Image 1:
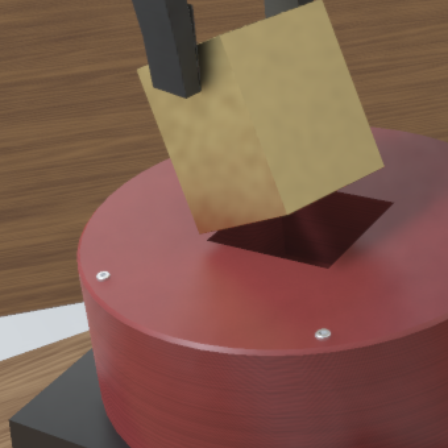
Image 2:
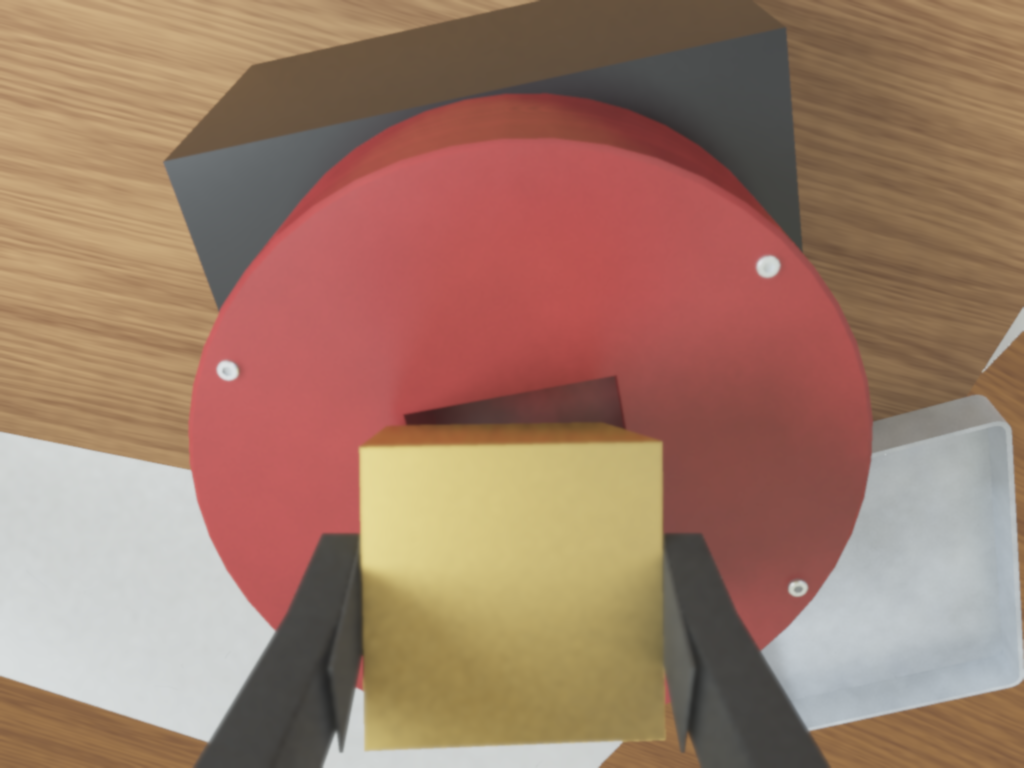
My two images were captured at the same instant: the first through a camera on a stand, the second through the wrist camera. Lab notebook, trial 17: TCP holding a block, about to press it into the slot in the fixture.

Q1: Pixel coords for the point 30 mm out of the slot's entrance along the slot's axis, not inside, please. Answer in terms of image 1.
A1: (294, 154)
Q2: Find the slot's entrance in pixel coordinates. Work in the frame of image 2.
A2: (530, 485)
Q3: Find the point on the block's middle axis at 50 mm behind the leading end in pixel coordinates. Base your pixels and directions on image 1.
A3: (245, 80)
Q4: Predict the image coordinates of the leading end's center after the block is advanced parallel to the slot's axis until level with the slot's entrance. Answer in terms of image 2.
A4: (497, 499)
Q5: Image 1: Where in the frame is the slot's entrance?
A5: (301, 221)
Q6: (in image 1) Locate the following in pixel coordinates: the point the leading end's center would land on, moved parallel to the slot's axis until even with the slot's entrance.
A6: (294, 233)
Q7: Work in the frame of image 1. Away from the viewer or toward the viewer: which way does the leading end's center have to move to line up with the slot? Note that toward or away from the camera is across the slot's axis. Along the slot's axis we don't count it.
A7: Away
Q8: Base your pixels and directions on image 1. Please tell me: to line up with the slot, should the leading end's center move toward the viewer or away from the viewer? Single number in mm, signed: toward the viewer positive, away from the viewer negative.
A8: -9.2
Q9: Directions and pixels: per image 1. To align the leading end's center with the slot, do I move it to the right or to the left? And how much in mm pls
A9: Right, 3.1 mm
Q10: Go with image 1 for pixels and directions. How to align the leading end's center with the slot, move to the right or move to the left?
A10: Right
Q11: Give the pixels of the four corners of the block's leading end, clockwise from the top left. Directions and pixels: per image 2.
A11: (386, 425), (600, 422), (603, 634), (389, 641)
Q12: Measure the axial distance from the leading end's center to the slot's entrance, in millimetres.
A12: 14.5 mm
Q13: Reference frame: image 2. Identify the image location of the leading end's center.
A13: (496, 531)
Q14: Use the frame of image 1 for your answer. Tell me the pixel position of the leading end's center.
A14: (291, 201)
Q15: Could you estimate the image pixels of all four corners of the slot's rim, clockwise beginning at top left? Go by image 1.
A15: (206, 240), (277, 179), (394, 202), (328, 268)
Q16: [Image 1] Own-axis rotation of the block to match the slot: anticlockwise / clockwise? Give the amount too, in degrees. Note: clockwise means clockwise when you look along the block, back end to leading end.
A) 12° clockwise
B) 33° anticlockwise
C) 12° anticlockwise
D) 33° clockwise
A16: C
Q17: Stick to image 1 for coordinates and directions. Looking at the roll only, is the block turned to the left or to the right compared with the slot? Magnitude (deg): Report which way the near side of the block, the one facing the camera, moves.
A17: Left, 12°
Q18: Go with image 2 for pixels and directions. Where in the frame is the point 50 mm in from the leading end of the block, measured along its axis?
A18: (508, 572)
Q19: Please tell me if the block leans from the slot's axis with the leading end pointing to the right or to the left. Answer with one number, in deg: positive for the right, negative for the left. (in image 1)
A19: 15
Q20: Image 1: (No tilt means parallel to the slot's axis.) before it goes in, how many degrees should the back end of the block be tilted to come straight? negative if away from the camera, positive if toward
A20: +21°
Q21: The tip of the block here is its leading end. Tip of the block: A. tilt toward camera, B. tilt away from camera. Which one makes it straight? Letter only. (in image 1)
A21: B
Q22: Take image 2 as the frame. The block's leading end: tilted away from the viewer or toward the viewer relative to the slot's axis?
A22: Away
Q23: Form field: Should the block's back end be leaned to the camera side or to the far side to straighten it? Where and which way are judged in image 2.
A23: The back end should be leaned 26° to the far side.
